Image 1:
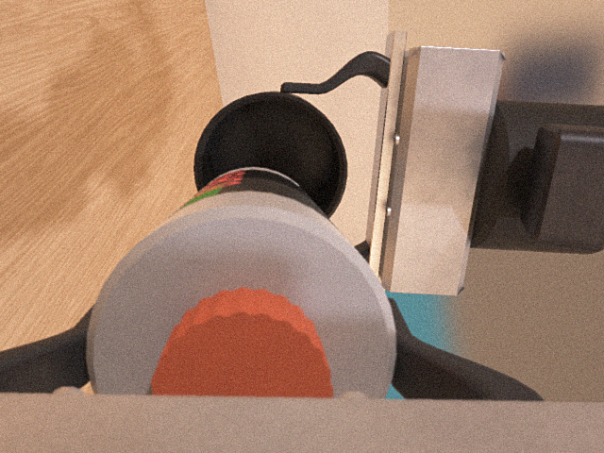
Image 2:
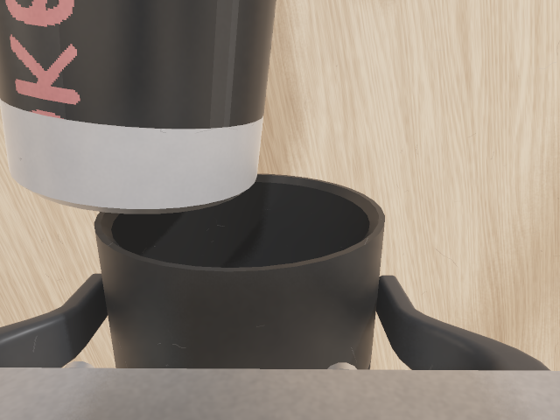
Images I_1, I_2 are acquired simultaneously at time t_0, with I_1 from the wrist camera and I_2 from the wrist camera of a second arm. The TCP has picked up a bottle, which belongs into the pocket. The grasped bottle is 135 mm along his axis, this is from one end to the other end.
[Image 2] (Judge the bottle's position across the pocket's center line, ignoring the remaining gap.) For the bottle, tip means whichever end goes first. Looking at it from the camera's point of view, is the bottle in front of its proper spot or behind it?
behind
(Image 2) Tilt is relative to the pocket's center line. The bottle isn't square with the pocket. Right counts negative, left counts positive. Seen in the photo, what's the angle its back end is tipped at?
-6°
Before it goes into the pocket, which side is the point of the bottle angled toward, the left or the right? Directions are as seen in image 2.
It's angled toward the left.
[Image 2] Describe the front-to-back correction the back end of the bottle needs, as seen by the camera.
Leaning away from the camera
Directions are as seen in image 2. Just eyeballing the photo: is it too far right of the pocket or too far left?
It's too far left.
